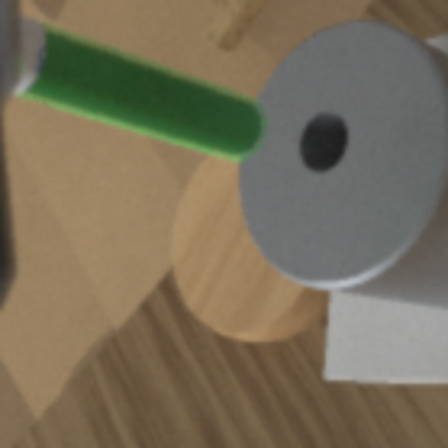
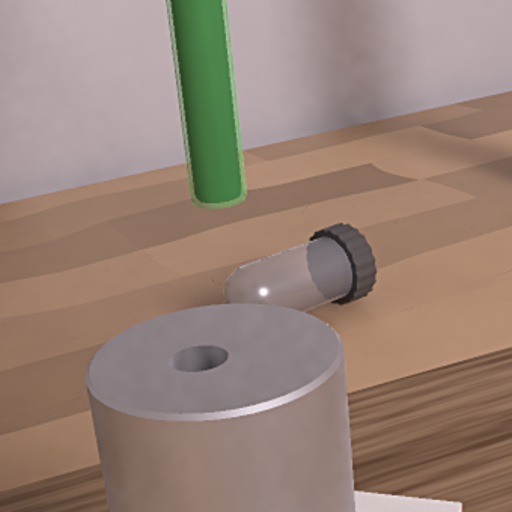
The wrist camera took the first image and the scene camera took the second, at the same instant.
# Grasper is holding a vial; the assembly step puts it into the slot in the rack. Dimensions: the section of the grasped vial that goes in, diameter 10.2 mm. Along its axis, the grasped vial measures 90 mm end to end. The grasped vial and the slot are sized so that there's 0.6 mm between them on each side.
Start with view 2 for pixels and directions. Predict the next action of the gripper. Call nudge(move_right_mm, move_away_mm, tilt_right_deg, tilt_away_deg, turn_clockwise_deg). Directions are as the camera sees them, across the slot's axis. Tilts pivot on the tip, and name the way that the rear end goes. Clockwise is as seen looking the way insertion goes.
nudge(-7.3, -3.4, 0, 0, 0)
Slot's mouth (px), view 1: [323, 141]
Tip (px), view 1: [246, 130]
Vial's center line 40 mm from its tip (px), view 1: [49, 65]
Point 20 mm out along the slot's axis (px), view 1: [254, 118]
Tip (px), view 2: [219, 200]
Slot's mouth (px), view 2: [198, 358]
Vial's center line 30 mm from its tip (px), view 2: [199, 32]
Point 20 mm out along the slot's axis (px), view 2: [185, 259]
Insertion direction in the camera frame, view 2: [0.10, 0.91, 0.39]
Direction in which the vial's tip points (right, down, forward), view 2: [0.10, 0.91, 0.39]
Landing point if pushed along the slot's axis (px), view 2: [236, 346]
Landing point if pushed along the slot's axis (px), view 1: [350, 165]
